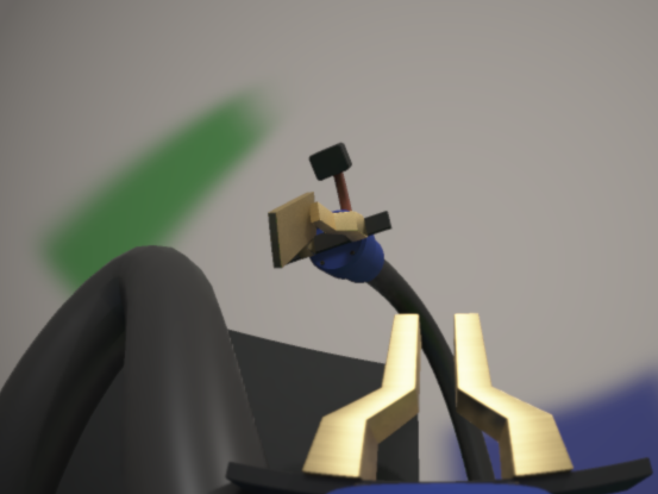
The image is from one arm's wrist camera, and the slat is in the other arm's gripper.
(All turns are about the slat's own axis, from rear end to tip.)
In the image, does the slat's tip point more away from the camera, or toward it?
Toward
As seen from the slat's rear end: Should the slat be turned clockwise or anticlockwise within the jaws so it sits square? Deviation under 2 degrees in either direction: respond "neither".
Clockwise
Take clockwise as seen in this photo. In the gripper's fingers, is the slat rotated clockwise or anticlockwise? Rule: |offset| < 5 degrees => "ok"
Clockwise
